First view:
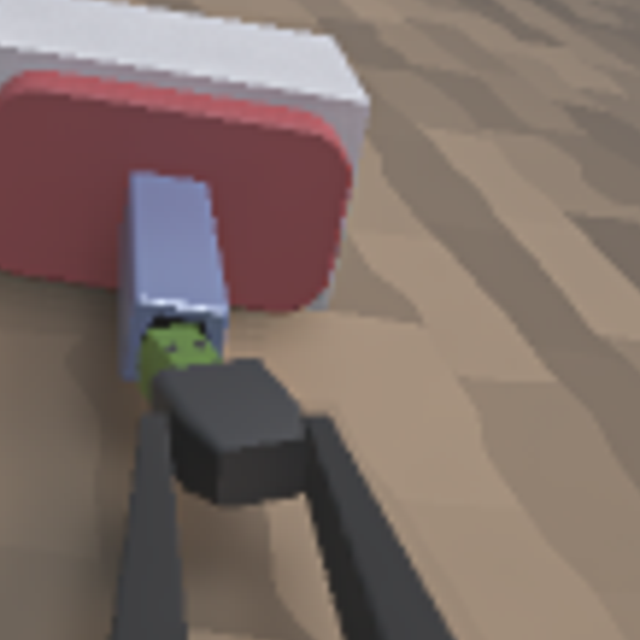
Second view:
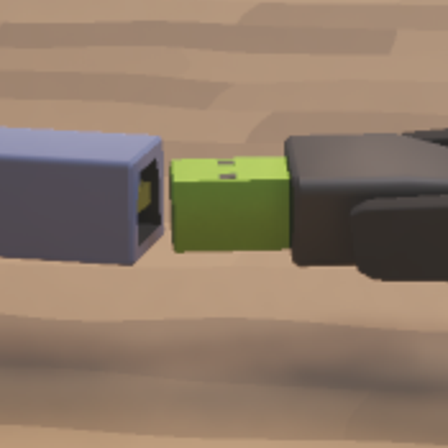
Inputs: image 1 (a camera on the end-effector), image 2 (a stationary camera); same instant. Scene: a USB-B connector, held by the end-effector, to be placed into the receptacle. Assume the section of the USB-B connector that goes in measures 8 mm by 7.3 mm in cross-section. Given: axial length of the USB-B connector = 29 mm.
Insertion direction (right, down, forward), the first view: [0.02, -0.34, 0.94]
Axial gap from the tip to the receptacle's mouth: 2.6 mm
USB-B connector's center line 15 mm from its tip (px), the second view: (318, 199)
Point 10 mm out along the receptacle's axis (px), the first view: (177, 381)
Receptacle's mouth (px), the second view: (148, 200)
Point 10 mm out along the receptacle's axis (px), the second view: (243, 206)
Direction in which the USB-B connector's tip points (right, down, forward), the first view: [-0.29, -0.37, 0.88]
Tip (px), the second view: (170, 203)
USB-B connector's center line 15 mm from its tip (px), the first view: (214, 411)
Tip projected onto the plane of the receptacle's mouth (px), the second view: (146, 202)

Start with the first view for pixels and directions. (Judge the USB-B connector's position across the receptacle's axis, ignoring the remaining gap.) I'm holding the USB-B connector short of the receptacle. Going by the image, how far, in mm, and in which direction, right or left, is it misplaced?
0.8 mm, left

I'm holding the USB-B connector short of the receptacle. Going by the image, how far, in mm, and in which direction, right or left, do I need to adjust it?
0.8 mm, right

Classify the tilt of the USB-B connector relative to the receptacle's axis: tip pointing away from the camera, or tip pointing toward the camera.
Toward

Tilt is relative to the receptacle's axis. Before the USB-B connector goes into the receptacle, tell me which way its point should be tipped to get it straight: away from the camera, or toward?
Away
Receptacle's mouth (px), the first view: (175, 346)

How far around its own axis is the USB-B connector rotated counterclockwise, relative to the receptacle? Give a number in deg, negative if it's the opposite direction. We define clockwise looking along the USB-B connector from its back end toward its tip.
9

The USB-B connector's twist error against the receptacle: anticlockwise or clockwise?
The twist error is anticlockwise.
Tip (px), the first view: (168, 354)
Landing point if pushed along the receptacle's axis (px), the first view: (168, 345)
